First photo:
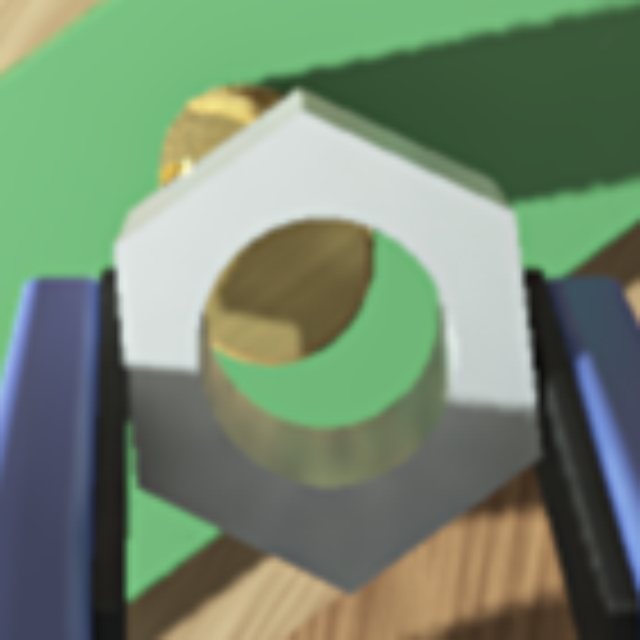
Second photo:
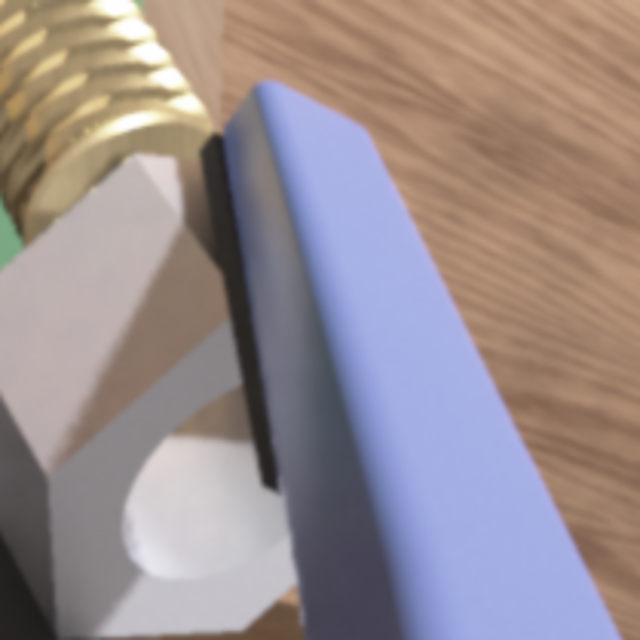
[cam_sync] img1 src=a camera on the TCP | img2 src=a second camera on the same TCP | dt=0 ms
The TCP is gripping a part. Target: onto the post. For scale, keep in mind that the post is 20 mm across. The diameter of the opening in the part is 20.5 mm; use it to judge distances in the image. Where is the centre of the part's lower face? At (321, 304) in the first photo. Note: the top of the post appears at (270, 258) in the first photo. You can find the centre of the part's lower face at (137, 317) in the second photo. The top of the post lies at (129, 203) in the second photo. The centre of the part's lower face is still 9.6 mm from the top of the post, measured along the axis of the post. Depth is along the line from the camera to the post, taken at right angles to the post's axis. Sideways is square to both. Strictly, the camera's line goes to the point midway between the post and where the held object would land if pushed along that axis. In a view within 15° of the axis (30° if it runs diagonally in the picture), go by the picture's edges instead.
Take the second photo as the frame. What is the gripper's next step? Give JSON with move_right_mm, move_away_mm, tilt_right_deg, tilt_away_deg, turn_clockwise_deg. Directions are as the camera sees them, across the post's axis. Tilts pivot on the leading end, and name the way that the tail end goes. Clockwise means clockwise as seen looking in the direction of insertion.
{"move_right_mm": 4.2, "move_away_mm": -0.6, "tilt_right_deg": -4, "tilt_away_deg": 1, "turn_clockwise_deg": 0}
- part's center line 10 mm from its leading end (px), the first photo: (323, 330)
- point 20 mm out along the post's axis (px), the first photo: (285, 310)
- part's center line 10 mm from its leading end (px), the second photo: (197, 408)
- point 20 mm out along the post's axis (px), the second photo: (237, 385)
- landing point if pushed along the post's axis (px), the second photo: (89, 232)
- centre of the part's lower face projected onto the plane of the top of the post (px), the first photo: (312, 280)
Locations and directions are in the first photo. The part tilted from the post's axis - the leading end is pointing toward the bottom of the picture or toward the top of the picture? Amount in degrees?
1° down
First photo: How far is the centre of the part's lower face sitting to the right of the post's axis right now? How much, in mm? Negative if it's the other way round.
3.8
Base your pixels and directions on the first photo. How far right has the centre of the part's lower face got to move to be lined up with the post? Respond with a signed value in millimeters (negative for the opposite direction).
-3.8
